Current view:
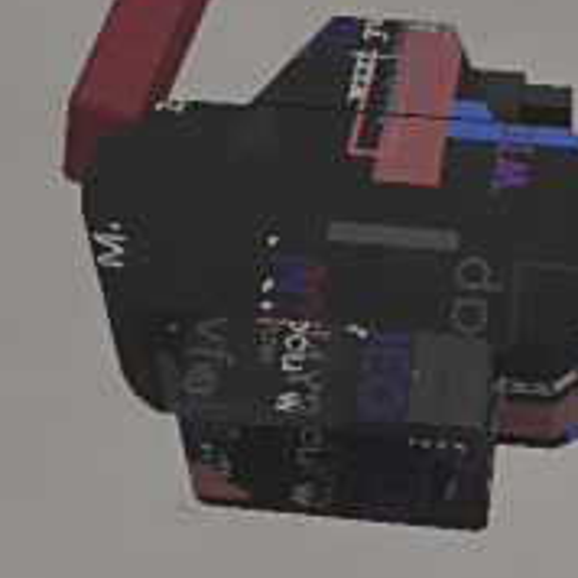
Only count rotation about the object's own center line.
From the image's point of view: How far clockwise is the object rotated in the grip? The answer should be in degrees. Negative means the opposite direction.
-11
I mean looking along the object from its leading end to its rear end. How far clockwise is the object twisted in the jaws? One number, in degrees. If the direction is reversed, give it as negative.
-11
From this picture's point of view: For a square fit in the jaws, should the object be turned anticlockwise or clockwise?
clockwise
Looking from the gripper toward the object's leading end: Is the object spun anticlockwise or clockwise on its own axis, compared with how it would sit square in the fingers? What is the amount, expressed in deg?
11° clockwise
